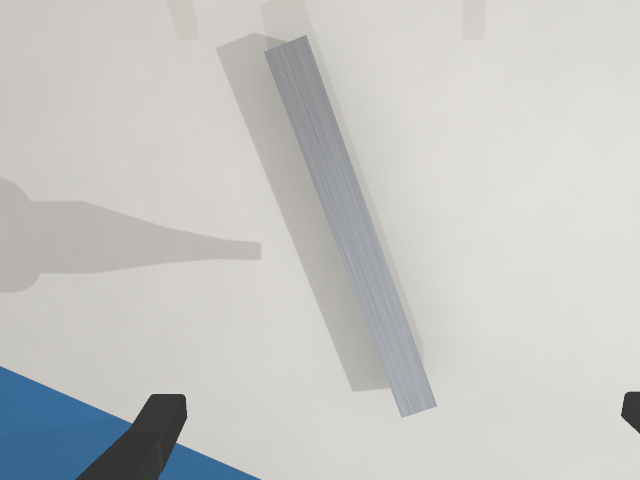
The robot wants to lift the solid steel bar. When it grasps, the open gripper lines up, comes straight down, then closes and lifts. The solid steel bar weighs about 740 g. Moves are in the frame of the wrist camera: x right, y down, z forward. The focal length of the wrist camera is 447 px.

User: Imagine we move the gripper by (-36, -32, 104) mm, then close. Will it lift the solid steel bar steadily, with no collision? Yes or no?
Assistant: Yes

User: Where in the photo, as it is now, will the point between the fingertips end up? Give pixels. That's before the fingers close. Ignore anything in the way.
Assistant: (289, 259)
